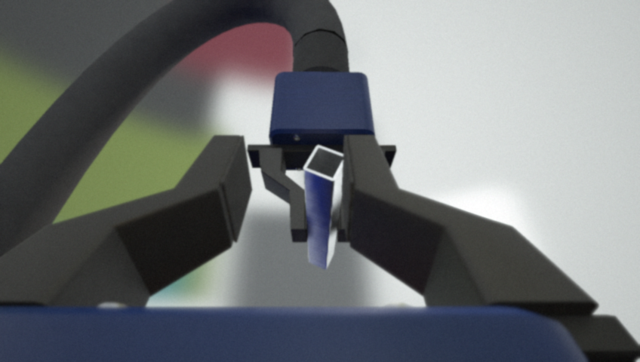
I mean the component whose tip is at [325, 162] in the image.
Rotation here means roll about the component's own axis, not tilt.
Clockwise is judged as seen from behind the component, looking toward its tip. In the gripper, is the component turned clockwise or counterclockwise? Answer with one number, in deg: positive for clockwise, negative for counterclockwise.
-25
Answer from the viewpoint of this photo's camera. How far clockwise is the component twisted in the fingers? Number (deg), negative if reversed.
25
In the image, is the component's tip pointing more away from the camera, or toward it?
toward
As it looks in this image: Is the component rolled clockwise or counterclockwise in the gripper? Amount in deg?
clockwise, 25°
